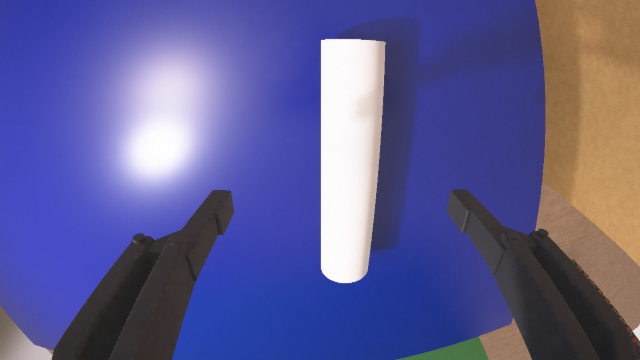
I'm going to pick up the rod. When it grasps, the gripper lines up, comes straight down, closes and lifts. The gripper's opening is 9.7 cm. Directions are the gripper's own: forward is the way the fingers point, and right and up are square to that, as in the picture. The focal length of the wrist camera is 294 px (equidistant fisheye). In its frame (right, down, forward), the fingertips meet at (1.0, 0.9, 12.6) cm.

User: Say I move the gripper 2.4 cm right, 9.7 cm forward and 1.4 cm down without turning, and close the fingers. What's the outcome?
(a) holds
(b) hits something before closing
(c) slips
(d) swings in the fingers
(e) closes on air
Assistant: a

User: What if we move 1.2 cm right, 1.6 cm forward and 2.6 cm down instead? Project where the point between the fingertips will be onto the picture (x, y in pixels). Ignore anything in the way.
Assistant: (361, 230)

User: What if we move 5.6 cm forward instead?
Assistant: (336, 156)

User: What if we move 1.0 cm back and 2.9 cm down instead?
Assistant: (342, 269)

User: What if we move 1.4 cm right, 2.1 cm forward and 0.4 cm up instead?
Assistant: (368, 174)

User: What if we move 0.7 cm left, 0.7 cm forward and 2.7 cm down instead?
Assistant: (326, 242)

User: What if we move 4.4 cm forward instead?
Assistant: (337, 164)

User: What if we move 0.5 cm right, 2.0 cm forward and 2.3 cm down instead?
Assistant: (349, 220)

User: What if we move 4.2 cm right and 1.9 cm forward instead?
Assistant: (423, 182)
